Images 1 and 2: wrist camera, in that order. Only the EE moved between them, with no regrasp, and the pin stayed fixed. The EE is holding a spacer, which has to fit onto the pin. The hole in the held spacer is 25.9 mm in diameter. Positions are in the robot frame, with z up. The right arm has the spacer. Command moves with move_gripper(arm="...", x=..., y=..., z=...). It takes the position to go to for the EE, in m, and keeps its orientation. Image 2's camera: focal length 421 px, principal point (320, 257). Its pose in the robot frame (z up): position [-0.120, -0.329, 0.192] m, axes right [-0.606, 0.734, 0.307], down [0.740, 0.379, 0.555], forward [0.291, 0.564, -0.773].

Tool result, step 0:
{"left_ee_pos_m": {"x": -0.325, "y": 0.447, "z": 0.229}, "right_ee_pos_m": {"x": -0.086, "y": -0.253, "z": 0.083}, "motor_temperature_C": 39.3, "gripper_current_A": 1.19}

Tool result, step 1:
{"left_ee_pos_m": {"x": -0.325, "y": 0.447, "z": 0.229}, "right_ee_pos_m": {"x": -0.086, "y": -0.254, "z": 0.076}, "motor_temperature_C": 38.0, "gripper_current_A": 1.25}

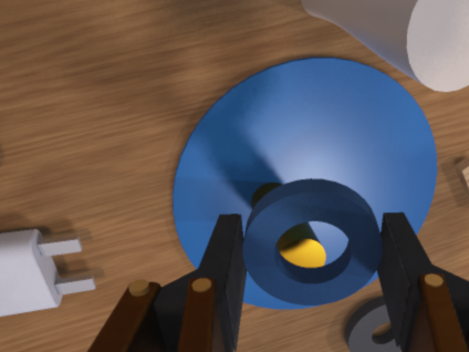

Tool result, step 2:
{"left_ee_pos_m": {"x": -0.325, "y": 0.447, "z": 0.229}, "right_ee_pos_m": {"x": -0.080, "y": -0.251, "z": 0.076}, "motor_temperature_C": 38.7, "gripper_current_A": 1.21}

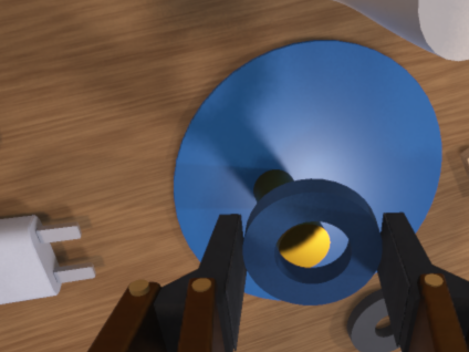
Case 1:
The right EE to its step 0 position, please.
move_gripper(arm="right", x=-0.086, y=-0.253, z=0.083)

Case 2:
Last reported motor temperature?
38.7 C
